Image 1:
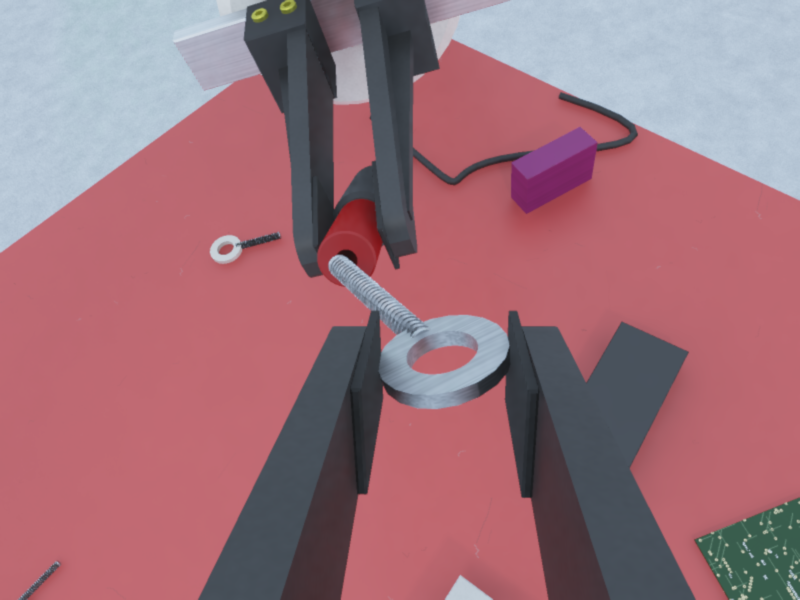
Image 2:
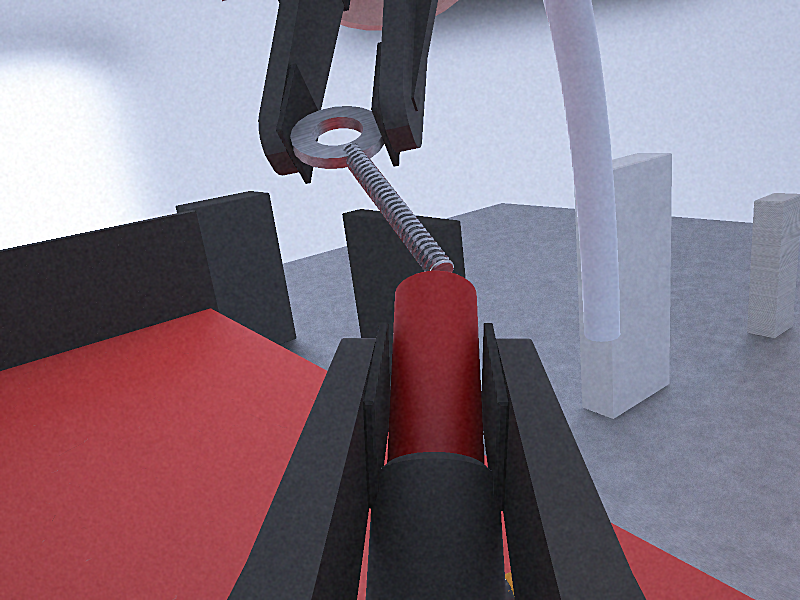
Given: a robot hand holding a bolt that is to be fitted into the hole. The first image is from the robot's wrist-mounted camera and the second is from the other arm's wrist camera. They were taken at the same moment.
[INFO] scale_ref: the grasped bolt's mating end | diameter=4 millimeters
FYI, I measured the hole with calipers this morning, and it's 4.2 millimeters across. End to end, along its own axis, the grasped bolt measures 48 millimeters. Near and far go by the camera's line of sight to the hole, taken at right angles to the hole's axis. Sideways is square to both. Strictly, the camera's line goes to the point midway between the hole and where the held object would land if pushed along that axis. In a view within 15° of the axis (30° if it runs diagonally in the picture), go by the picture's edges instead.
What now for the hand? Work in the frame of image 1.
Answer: Tilt the bolt's rear end 26° to the left and 13° away from the viewer, pivoting on its tip. Shift the bolt 0.10 cm to the right. Then slide it straight in.

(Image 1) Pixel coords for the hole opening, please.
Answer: [346, 260]

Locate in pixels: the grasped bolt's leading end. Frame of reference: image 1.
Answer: [338, 264]

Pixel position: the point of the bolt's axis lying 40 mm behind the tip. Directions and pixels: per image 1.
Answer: [445, 360]

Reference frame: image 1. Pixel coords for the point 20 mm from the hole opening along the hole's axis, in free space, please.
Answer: [328, 302]

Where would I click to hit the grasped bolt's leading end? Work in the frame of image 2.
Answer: [442, 272]

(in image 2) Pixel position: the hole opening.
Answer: [435, 294]

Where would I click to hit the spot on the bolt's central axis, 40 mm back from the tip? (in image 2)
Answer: [337, 135]

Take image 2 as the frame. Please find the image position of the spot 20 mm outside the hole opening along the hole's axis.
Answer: [435, 189]

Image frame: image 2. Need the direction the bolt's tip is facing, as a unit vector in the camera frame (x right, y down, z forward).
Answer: [0.43, 0.64, -0.64]

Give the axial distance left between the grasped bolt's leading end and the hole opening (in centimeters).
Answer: 0.34 cm

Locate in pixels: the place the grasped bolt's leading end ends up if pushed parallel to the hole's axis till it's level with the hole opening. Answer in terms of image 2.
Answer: [442, 291]

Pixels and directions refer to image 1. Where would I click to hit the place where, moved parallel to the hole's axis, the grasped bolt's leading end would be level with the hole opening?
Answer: [340, 258]
